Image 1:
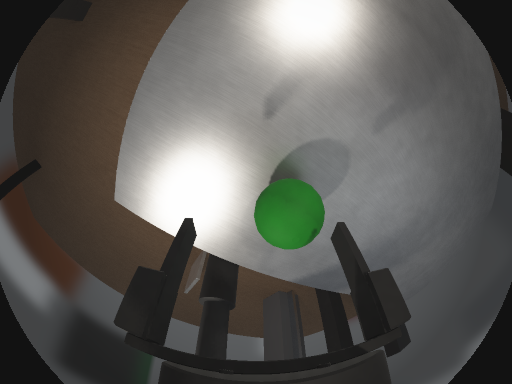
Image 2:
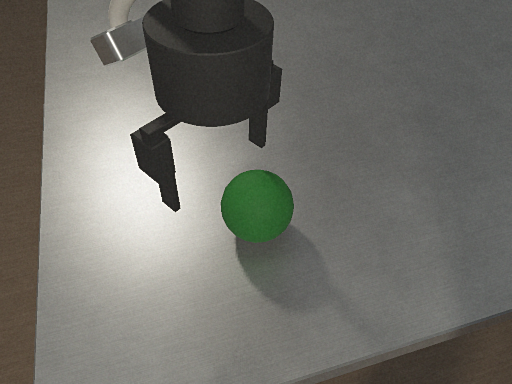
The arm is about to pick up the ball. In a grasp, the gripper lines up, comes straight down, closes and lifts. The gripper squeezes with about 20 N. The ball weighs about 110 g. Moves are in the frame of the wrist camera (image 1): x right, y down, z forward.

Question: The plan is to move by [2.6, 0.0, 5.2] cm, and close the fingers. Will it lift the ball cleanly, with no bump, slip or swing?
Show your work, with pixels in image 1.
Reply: Open fingertips: [239, 216] and [333, 217]
Their height above the table: 4.1 cm
Way in: clear.
The fingers overlap it by 3.0 cm from their tips.
Width at the pads: 6.9 cm
Once gripped, the pads press on it about 10° from head-on.
Weight: about 110 g
Center of mass: [289, 213], 0.2 cm horizontally from the middle of where it's gripped
The pads can hold that.
Answer: Yes.
